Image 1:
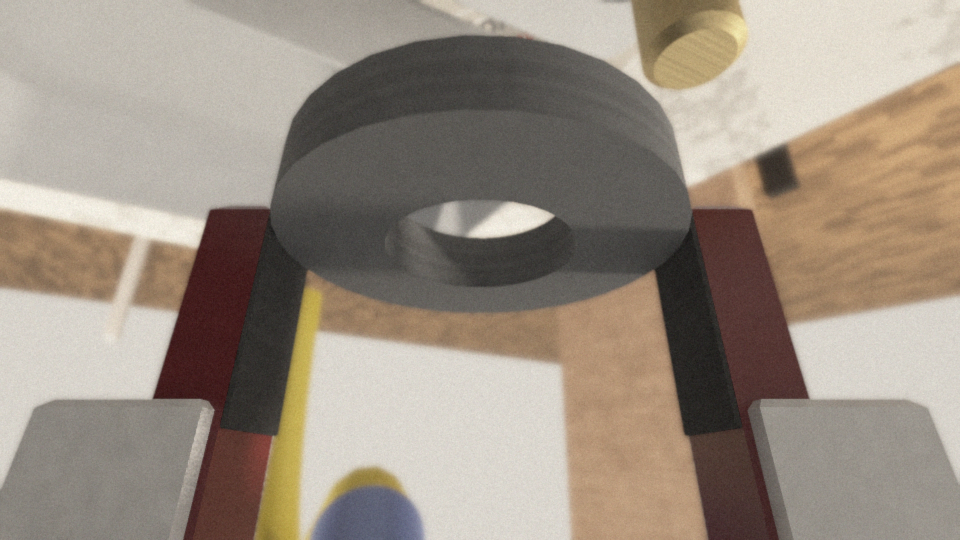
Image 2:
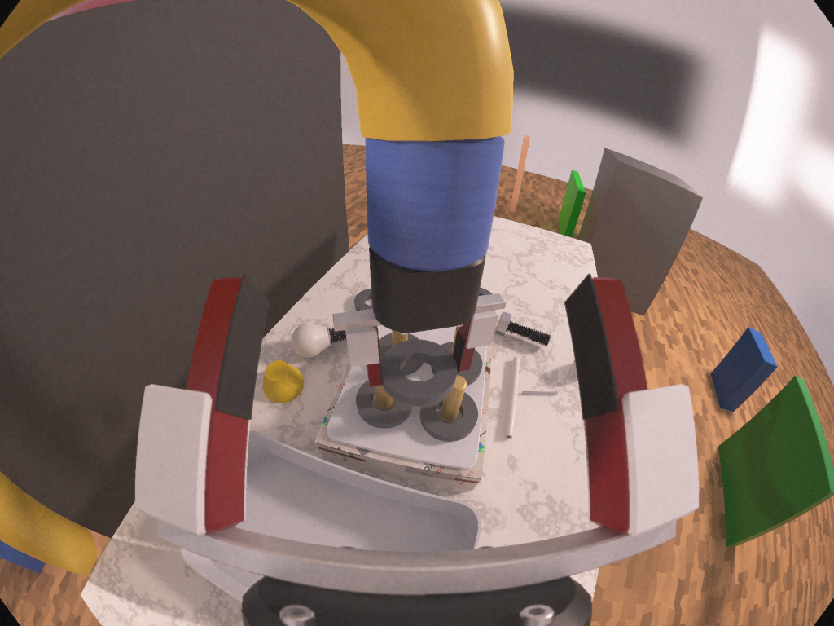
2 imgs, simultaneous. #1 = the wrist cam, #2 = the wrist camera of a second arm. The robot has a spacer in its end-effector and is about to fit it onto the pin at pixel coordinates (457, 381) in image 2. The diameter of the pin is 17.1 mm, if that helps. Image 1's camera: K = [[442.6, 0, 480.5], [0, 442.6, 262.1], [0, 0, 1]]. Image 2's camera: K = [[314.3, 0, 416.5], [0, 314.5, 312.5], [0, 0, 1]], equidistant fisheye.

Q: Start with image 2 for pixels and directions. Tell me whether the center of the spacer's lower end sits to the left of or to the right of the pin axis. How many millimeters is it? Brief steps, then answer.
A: Leading end at (418, 375), pin at (457, 381)
Gap along the axis ≈ 25.4 mm
Pushed straight on, it lands at (416, 392)
Its miss has a component of 38.2 px to the left
Scale that way ≈ 1.17 px/mm
Offset = 38.2 / 1.17 = 32.6 mm
Final answer: 32.6 mm left

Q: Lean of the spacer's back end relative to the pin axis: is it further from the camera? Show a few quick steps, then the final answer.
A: If it were straight, the spacer would be seen about 36° from end-on
It's seen about 39° from end-on
Its back end leans 39 - 36 = 3° further from the camera, so its leading end points nearer to the camera
Final answer: yes

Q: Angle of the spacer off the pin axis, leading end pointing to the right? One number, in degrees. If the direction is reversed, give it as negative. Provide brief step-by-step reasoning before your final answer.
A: Leading end at (418, 375)
10 mm back along its center line: (418, 366)
If it were straight, that would be at (418, 367)
The difference has a component of 0.2 px to the left
At about 1.33 px/mm, that's 0.2 / 1.33 = 0.2 mm
Its back end leans asin(0.2 / 10) = 1° that way, so its leading end points to the right
Final answer: 1

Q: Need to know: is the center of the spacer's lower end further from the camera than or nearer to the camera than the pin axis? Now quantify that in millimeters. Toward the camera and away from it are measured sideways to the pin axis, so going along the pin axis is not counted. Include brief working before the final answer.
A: Image 2: leading end at (418, 375), pin at (457, 381)
Image 1: leading end at (481, 195), pin at (694, 61)
Let g be the gap along the axis, d the offset away from image 2's camera, and s the offset to the right in image 2
s ≈ -32.6 mm
In image 2 it looks -2.4 mm out along the axis: 0.59 g + 0.8 d + 0.08 s = -2.4
In image 1 it looks 7.5 mm out along the axis: 0.75 g - 0.37 d + 0.56 s = 7.5
Solving: g = 25.3 mm, d = -18.4 mm
Final answer: 18.4 mm nearer

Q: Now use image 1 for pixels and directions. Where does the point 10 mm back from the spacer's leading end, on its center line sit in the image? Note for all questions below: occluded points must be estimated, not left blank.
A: (481, 251)

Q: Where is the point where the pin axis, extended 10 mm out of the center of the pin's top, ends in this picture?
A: (704, 107)

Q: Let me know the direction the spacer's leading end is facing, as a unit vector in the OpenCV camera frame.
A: [0.00, -0.91, 0.42]

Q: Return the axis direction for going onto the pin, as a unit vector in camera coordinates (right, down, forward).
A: [0.01, -0.93, 0.37]

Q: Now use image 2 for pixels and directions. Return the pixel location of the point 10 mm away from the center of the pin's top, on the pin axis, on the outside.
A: (459, 375)

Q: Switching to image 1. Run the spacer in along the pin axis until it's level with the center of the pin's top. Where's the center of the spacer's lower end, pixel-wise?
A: (482, 73)

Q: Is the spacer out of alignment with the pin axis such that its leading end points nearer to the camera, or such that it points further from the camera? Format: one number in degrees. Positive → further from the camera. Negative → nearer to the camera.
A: 3

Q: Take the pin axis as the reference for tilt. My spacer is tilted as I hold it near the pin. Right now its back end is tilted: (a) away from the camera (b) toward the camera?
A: b
